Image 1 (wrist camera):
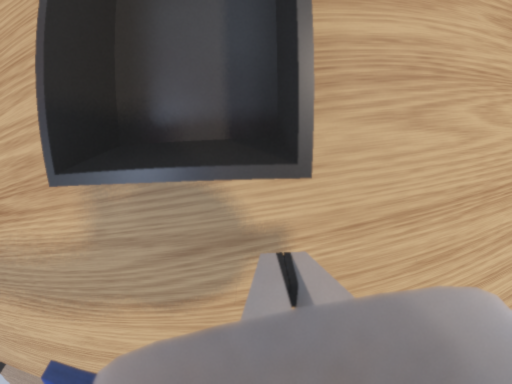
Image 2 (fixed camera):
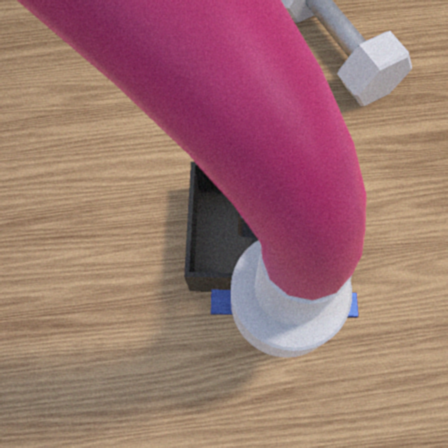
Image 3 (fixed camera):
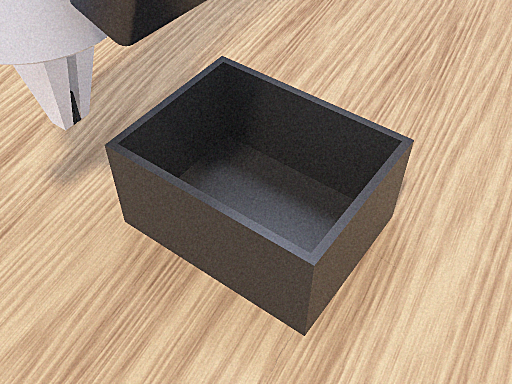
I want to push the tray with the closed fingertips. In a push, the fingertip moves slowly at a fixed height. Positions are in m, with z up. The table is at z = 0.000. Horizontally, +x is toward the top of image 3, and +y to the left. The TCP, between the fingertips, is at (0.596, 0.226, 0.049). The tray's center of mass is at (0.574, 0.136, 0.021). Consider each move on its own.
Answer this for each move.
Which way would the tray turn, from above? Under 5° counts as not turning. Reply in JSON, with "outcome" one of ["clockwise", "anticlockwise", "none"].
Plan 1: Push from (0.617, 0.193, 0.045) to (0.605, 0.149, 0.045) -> {"outcome": "clockwise"}
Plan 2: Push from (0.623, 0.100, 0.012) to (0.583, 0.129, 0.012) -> {"outcome": "none"}
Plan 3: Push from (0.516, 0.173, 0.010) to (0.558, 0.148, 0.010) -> {"outcome": "none"}
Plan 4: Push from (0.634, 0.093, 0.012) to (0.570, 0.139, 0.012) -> {"outcome": "none"}
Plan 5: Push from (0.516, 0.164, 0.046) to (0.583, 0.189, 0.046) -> {"outcome": "clockwise"}
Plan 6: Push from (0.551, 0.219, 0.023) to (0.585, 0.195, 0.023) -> {"outcome": "clockwise"}
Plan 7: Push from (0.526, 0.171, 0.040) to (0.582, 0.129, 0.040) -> {"outcome": "none"}
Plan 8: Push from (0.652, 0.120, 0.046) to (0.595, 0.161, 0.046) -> {"outcome": "anticlockwise"}
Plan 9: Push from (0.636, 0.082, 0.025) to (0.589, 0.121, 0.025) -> {"outcome": "none"}
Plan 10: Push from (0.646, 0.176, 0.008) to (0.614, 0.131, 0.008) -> {"outcome": "clockwise"}
